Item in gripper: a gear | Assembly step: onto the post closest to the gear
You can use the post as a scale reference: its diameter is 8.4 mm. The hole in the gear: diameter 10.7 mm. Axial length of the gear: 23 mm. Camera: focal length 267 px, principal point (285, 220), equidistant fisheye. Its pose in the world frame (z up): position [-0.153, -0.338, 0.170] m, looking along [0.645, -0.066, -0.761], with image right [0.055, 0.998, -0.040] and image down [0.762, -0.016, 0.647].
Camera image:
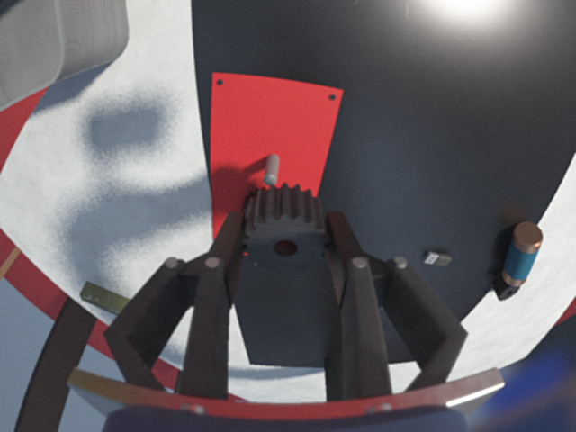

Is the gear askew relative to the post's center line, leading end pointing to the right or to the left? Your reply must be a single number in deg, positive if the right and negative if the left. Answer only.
-2
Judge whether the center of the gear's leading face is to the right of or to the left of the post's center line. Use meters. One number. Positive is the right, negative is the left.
0.011
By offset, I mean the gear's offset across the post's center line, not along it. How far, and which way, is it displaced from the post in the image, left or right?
11 mm right
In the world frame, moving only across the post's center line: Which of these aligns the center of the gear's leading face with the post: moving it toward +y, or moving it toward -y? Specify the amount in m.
0.011 m -y
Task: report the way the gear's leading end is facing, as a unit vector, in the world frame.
[-0.01, -0.04, -1.00]
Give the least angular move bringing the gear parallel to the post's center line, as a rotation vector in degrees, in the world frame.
[2, -1, 0]
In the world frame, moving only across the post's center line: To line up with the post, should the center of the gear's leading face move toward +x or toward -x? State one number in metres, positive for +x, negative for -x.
0.002
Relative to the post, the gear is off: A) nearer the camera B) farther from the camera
A
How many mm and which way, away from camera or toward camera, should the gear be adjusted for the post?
4 mm away from the camera.
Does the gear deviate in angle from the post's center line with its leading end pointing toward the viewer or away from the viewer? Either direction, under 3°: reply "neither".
neither
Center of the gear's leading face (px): (285, 214)
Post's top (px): (269, 181)
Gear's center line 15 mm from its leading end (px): (285, 235)
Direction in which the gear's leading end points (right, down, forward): [0.00, -0.66, 0.76]
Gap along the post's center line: 0.034 m
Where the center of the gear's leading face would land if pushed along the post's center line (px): (287, 178)
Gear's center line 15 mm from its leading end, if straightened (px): (284, 235)
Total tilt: 2°
